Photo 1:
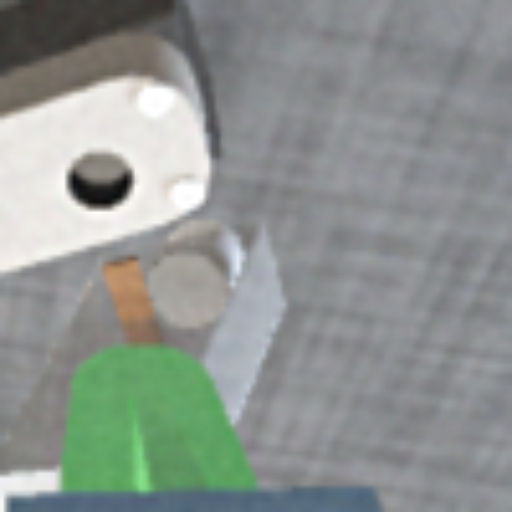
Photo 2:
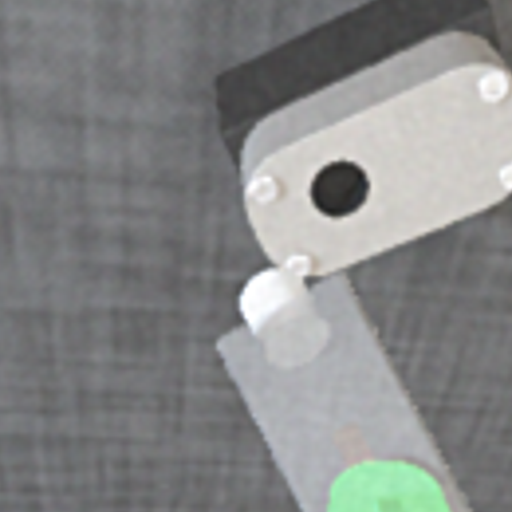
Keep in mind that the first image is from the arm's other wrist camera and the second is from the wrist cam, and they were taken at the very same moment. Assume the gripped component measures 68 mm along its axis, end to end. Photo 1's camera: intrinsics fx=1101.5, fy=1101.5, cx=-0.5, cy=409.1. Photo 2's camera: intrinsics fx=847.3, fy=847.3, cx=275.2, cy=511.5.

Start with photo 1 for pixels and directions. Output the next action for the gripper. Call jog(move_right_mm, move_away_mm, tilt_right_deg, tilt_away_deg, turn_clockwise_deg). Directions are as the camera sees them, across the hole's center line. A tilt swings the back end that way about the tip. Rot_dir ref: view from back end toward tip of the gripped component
jog(-16.6, 3.0, 14, 10, 0)
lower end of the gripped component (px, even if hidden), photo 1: (204, 254)
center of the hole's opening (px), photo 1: (100, 181)
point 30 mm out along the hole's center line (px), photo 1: (97, 279)
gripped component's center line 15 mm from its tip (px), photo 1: (183, 296)
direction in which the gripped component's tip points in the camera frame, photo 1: [0.34, -0.52, 0.78]
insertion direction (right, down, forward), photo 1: [0.08, -0.67, 0.74]
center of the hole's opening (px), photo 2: (339, 189)
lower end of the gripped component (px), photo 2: (272, 294)
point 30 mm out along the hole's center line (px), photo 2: (362, 269)
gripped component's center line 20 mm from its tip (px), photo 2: (312, 370)
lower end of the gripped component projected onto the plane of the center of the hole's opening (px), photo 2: (260, 215)
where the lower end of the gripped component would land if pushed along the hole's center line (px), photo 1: (194, 160)
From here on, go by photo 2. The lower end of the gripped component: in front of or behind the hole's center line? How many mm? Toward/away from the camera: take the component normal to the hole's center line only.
1 mm behind
